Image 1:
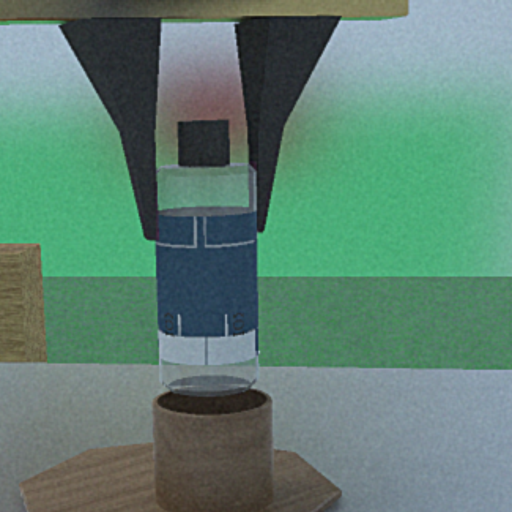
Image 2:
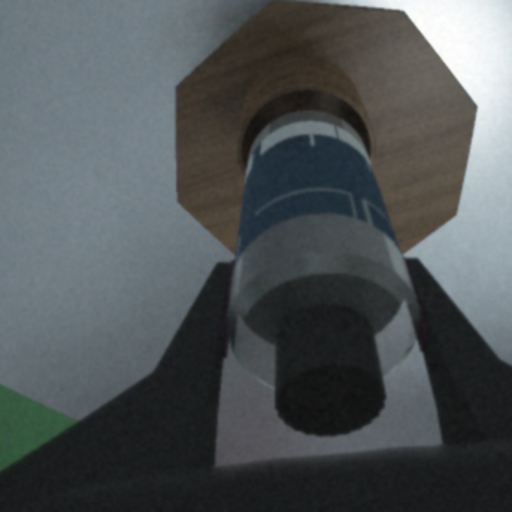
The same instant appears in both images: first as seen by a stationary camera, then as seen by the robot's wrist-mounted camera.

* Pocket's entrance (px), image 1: [211, 399]
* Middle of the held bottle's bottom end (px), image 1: [209, 385]
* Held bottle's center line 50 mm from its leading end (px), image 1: [205, 210]
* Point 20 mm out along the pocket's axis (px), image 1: [210, 331]
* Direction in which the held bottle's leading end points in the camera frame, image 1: [0.03, 0.97, 0.23]
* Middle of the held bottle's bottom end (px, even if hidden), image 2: [307, 164]
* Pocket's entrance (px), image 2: [306, 152]
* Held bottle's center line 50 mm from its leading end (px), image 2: [320, 290]
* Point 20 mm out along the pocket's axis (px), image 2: [310, 188]
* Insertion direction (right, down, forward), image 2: [0.00, -0.39, 0.92]
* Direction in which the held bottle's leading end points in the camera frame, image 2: [0.00, -0.39, 0.92]
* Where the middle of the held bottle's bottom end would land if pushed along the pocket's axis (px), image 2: [307, 157]
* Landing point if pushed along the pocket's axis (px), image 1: [209, 398]

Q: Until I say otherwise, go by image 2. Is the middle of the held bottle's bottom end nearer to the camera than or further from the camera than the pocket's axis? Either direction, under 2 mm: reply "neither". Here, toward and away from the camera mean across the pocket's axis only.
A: neither

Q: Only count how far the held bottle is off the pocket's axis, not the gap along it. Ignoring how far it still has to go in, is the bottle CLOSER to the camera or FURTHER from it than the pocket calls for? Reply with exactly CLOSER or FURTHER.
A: FURTHER
